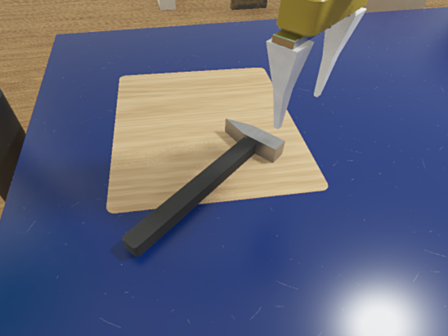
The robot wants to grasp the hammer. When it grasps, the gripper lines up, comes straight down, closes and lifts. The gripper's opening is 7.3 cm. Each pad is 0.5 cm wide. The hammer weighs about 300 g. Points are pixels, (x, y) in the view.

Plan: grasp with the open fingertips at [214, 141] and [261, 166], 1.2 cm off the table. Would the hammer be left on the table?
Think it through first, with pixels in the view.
Way in: clear.
The fingers overlap it by 0.5 cm from their tips.
Width at the pads: 1.9 cm
Once gripped, the pads press on it head-on.
Weight: about 300 g
Center of mass: [249, 146], 2.4 cm horizontally from the middle of where it's gripped
The pads can hold that.
Answer: No.
